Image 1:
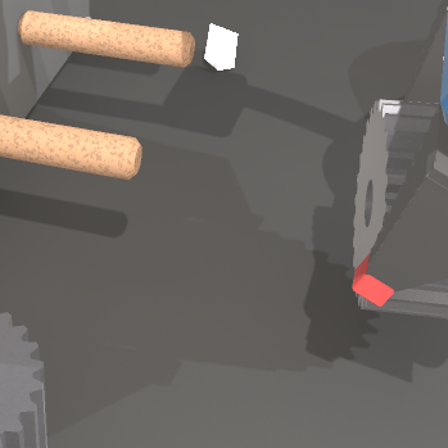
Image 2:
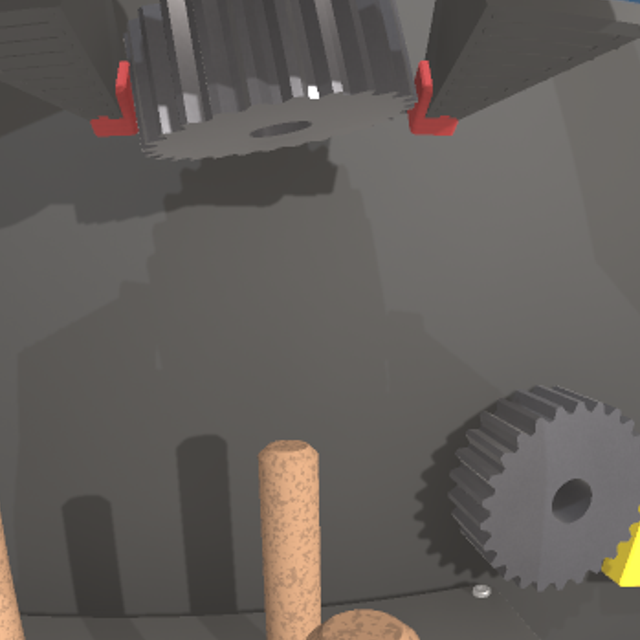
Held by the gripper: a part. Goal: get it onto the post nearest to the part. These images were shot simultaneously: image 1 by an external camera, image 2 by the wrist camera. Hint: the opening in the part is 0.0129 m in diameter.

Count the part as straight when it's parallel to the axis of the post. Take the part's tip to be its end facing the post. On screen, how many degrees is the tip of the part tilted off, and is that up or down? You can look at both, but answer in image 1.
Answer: 5.0°, down
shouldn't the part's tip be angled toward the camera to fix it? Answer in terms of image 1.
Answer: no
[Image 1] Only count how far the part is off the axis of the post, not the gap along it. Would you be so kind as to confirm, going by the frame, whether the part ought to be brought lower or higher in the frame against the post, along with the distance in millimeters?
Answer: Higher, 0.8 mm
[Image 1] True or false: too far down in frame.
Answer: True
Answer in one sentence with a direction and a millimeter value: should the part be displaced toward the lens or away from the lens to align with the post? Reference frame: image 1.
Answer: It should be displaced 0.8 mm away from the lens.
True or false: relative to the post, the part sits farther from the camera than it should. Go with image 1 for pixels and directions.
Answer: False
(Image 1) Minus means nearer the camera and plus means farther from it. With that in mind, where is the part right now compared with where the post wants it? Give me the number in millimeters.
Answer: -0.8 mm
